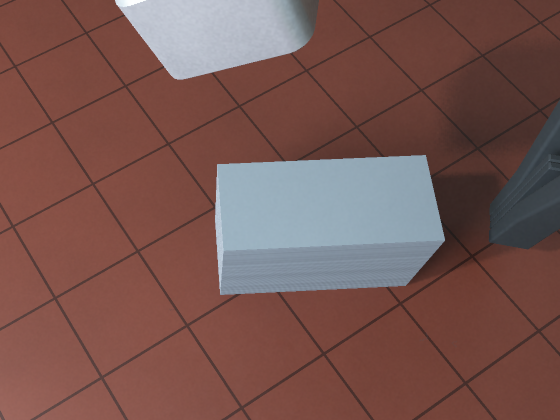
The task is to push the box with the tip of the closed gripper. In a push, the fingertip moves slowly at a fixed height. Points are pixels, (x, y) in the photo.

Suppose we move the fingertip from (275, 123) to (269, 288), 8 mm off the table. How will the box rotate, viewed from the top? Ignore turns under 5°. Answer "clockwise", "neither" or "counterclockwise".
counterclockwise

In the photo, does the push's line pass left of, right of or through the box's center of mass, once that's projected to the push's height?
Left of it

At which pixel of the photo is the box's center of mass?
(317, 228)

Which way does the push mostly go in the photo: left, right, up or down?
down
